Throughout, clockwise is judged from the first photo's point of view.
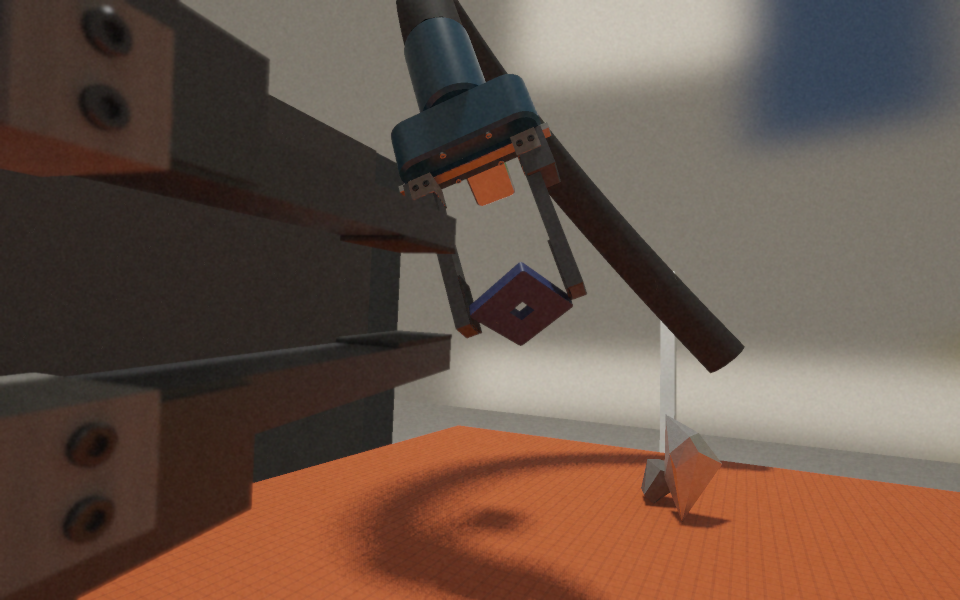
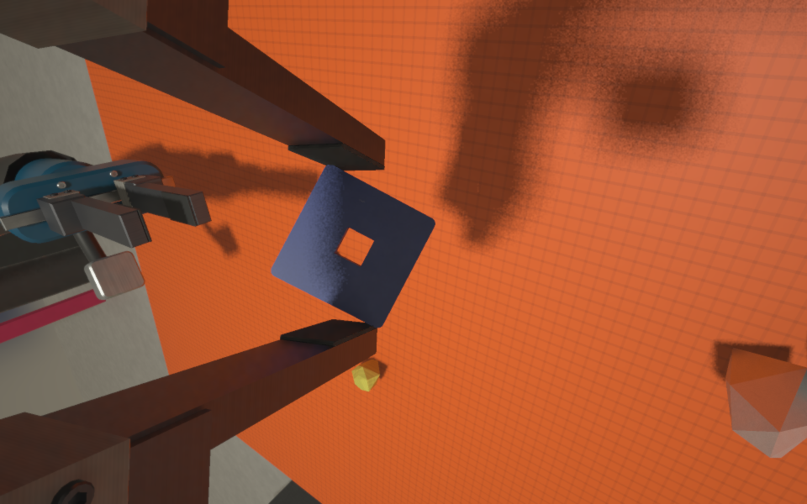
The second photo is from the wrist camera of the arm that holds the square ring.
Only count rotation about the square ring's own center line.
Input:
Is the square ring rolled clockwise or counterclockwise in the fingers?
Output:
counterclockwise

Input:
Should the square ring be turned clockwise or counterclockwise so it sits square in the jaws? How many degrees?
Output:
clockwise, 25.2°
